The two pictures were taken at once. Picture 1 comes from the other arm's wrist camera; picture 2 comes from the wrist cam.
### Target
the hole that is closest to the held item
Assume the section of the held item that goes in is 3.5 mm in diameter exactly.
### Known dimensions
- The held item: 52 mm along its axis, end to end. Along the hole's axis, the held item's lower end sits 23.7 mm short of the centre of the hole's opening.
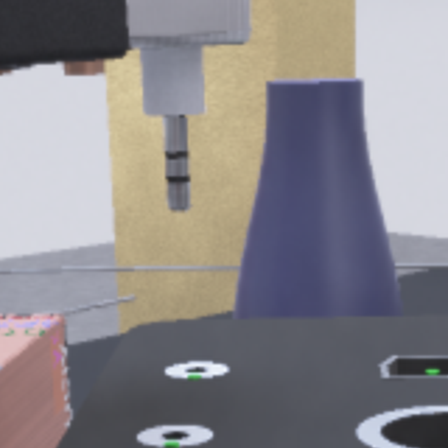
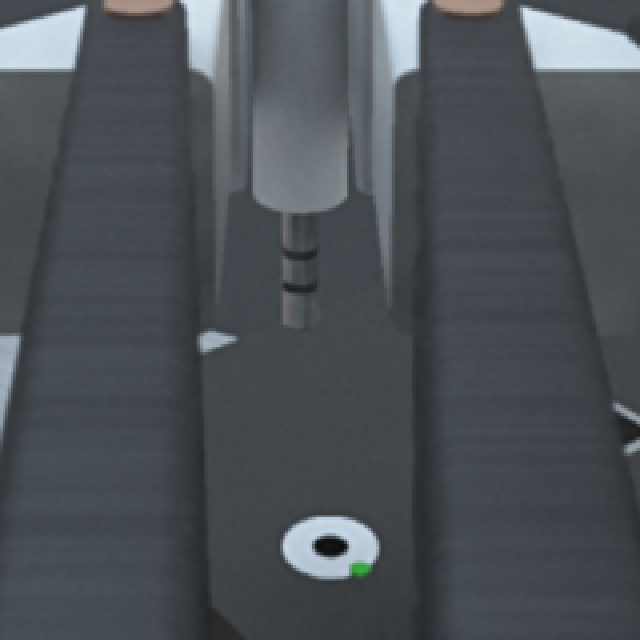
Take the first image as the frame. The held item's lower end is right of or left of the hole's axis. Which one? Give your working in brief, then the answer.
Tip at (179,210), hole at (196,370)
Gap along the axis ≈ 23.7 mm
Pushed straight in, it lands at (185,366)
Its miss has a component of 10.7 px left
Scale that way ≈ 6.6 px/mm
Offset = 10.7 / 6.6 = 1.6 mm
Final answer: left

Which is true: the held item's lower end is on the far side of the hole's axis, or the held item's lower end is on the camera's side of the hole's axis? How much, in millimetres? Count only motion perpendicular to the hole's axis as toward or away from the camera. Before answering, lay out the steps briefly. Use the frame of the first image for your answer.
The first image: tip at (179,210), hole at (196,370)
The second image: tip at (300,325), hole at (330,546)
Let g be the gap along the axis, d the offset away from the first image's camera, and s the offset to the right in the first image
s ≈ -1.6 mm
In the first image it looks 23.7 mm out along the axis: 0.97 g + 0.23 d = 23.7
In the second image it looks -3.1 mm across the axis (right is positive): -0.69 d + 0.72 s = -3.1
Solving: g = 23.8 mm, d = 2.8 mm
Final answer: 2.8 mm to the far side
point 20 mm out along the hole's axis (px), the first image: (191,237)
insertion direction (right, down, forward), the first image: [0.02, 0.96, 0.28]
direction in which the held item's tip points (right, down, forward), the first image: [0.03, 0.96, 0.29]
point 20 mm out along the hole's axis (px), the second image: (331,364)
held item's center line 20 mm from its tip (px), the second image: (300,133)
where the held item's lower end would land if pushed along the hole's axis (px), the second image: (300,540)
